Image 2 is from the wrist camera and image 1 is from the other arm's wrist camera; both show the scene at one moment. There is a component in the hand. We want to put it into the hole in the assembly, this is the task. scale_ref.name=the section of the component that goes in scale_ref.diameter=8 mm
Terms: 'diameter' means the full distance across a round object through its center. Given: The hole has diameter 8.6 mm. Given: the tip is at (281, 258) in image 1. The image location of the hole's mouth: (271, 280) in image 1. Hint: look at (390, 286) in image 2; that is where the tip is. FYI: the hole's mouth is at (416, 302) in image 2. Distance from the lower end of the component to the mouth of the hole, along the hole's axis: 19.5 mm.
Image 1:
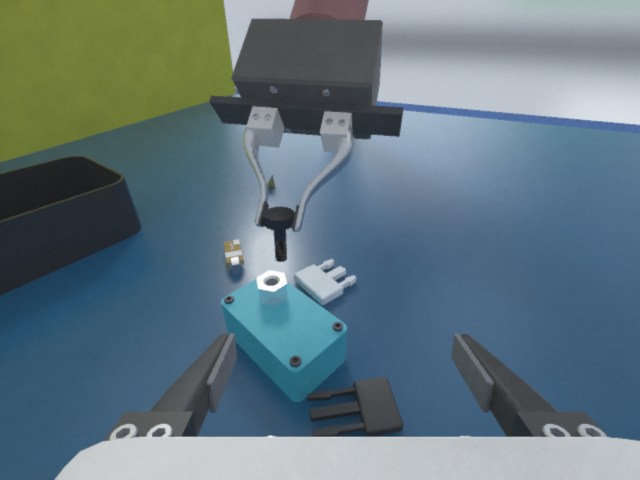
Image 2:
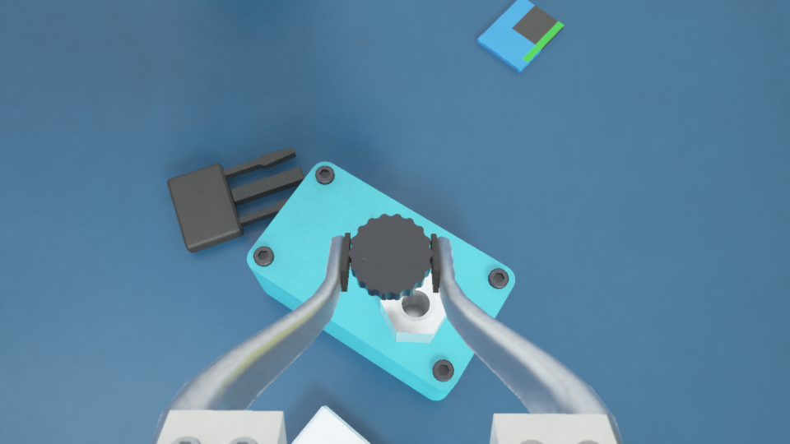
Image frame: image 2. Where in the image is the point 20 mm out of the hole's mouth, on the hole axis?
(419, 284)
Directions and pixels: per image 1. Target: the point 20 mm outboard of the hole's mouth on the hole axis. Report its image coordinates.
(268, 257)
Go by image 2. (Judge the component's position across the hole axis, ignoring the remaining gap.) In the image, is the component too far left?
Yes
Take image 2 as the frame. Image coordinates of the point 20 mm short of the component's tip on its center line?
(390, 268)
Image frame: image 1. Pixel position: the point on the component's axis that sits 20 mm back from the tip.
(279, 232)
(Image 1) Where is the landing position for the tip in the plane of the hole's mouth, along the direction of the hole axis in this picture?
(283, 281)
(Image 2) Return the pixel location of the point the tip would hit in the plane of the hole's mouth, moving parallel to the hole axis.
(389, 304)
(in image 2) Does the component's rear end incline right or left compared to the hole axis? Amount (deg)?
1° left
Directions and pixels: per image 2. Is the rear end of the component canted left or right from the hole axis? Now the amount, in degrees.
1° left
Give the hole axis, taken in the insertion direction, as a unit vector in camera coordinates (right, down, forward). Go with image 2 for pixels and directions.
[-0.02, 0.37, 0.93]
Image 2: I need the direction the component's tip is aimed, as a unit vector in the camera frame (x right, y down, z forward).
[-0.01, 0.32, 0.95]
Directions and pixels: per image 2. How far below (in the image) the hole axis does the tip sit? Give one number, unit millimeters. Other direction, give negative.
0.6
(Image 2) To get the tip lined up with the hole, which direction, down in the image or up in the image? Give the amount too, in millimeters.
0.6 mm up
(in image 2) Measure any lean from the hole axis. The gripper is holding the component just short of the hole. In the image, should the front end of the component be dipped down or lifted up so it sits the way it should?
down
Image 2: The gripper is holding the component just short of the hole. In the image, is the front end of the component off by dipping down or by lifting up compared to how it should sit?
up
